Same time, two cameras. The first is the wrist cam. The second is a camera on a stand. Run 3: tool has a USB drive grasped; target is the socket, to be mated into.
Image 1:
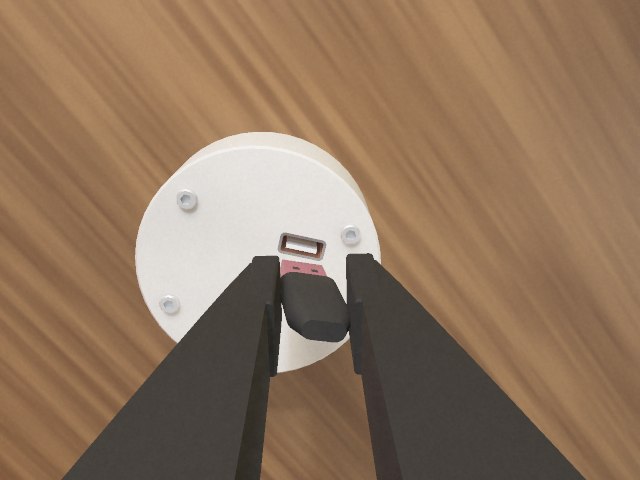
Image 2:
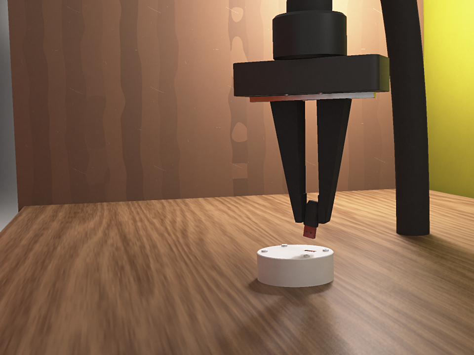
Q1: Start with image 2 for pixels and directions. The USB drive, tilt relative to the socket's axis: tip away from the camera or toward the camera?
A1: Away

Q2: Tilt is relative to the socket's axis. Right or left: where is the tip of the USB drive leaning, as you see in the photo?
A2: left

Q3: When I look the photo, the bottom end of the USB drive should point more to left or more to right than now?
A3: right

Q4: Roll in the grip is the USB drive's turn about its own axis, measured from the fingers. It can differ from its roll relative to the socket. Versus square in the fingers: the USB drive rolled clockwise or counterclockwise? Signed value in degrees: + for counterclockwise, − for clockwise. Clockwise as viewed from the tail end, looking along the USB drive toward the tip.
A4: -14

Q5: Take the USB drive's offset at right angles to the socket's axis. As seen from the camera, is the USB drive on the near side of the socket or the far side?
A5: near

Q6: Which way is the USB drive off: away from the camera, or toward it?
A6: toward

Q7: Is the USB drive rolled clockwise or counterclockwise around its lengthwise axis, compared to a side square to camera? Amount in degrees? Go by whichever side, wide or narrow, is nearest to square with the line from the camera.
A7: Can't tell exactly from this view: somewhere between 37° clockwise and 2° counterclockwise. A closer look or another angle would help.

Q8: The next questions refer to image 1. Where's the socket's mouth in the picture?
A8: (301, 246)

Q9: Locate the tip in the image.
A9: (300, 269)

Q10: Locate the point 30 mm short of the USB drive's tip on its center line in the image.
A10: (318, 317)

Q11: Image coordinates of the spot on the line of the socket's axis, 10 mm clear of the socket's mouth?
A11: (301, 258)

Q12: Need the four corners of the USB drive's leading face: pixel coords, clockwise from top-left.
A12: (281, 258), (322, 264), (319, 279), (278, 273)

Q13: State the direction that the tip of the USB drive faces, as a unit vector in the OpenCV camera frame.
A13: [-0.17, -0.34, 0.93]

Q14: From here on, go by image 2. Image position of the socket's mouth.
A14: (310, 250)

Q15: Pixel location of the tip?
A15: (309, 237)

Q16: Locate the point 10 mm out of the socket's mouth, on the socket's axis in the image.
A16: (310, 241)

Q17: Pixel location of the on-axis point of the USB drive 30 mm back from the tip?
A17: (312, 208)

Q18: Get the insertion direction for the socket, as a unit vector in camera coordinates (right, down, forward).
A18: [0.03, 1.00, 0.08]

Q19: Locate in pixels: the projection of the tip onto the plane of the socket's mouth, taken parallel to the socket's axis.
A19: (309, 251)

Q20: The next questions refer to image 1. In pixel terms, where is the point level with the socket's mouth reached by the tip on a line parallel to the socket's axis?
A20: (301, 252)
